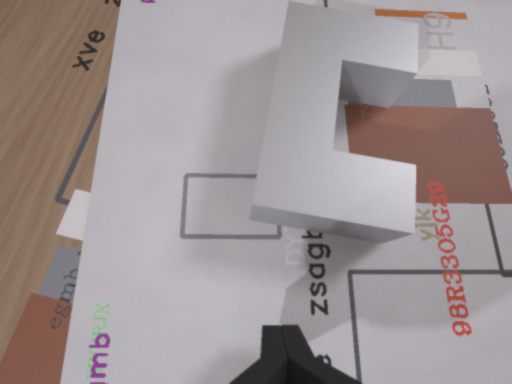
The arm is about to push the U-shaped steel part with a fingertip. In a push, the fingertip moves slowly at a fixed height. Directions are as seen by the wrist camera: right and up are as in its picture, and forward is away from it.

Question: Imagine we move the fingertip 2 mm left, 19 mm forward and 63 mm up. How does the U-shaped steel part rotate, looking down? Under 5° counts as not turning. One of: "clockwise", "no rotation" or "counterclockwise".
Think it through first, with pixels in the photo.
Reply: The push goes from [279, 345] to [273, 190].
In the photo, it goes mostly up.
The center of mass is at [325, 119].
The push's line passes left of the center of mass.
Pushing up, left of the center of mass, turns it clockwise.
Answer: clockwise
